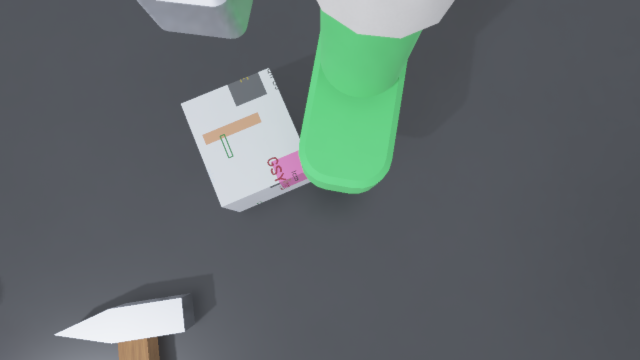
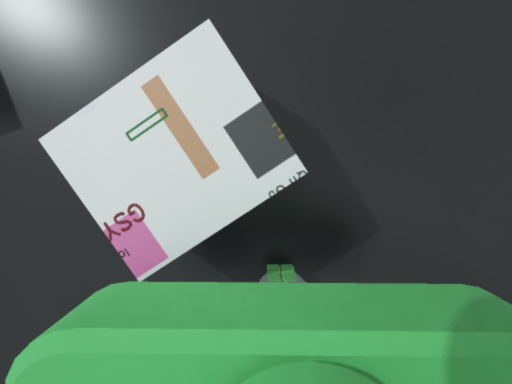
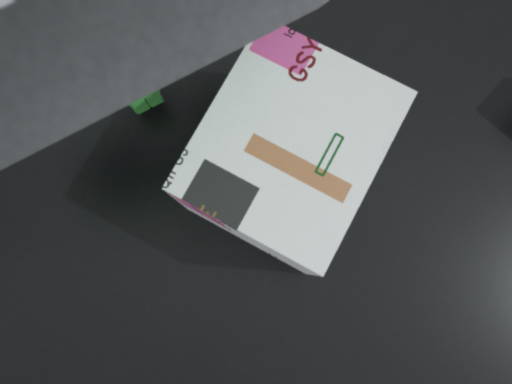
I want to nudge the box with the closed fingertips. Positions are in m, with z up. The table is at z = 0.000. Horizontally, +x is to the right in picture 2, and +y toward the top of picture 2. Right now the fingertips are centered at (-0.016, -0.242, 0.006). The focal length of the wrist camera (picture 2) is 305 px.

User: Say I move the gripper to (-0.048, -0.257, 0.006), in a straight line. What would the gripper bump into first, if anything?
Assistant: Nothing

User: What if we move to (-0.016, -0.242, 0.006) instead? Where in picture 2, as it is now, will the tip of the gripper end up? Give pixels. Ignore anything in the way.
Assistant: (279, 277)
